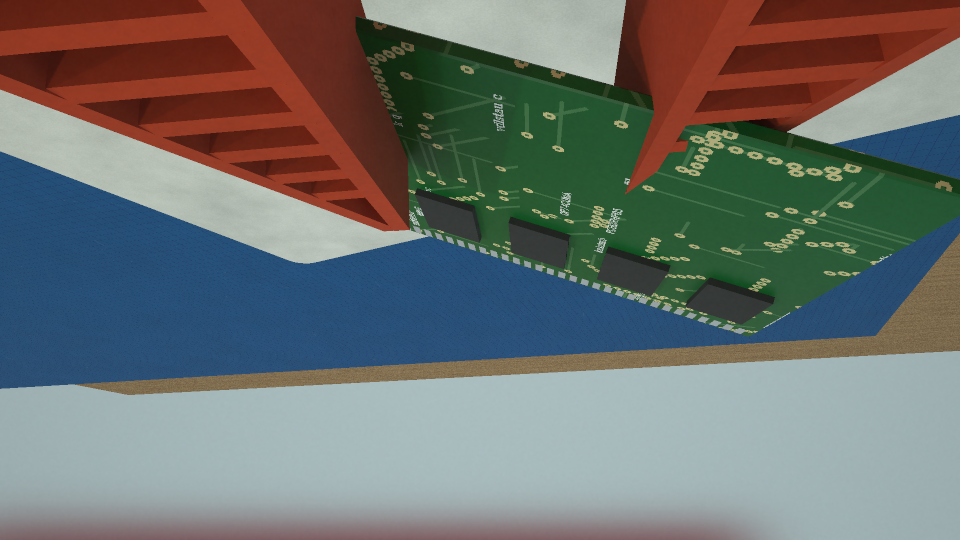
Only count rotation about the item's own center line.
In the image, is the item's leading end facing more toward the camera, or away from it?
Away
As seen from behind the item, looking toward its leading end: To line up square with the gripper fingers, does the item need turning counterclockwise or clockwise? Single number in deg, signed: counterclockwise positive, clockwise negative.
23
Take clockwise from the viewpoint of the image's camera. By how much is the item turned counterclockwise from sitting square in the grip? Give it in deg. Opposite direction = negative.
-23
